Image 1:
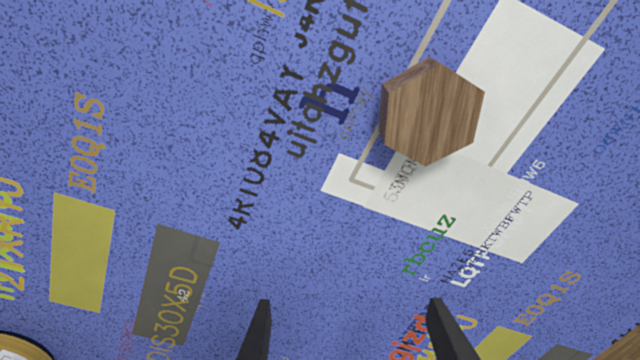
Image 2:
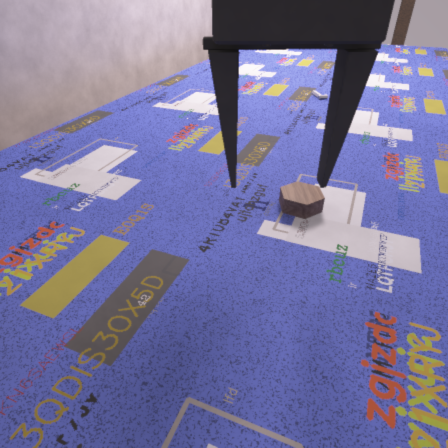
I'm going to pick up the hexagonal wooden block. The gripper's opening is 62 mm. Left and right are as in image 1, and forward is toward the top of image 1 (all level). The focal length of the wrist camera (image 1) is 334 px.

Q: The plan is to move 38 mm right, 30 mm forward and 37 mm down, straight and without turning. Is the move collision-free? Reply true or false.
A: true

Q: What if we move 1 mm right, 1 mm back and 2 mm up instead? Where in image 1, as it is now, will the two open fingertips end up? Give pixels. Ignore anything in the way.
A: (272, 314) and (429, 313)

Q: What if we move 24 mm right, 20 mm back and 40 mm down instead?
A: (327, 273) and (443, 272)

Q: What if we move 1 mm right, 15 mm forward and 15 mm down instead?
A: (275, 255) and (425, 254)

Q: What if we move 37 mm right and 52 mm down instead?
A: (351, 228) and (467, 227)

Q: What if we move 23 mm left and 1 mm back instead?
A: (212, 313) and (369, 311)

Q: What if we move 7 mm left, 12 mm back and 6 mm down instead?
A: (258, 316) and (403, 315)
